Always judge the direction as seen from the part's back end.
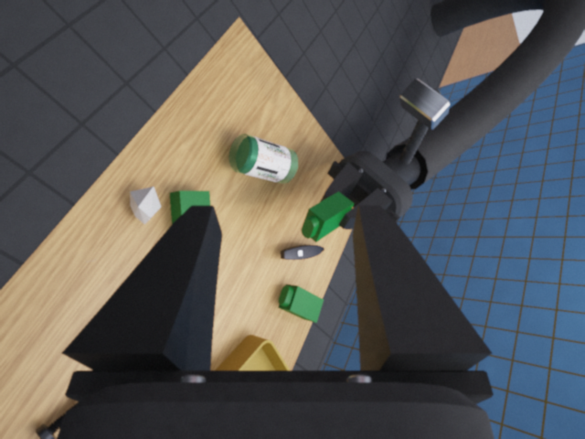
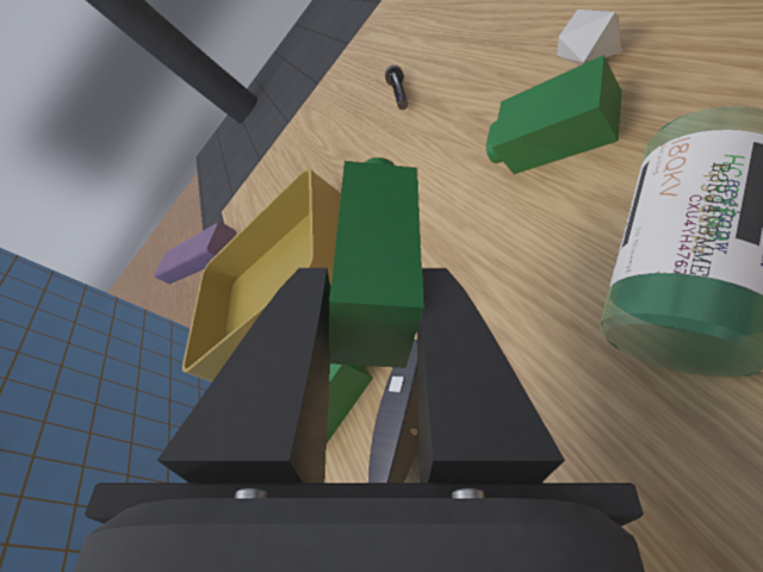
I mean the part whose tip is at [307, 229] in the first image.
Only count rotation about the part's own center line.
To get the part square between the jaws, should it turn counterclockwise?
Yes
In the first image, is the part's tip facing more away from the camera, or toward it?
Toward
